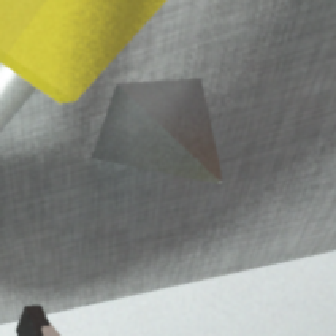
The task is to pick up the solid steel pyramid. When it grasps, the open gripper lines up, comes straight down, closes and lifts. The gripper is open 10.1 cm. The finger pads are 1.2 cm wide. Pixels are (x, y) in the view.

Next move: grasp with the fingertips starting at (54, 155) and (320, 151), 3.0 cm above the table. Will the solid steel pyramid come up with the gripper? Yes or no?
Yes
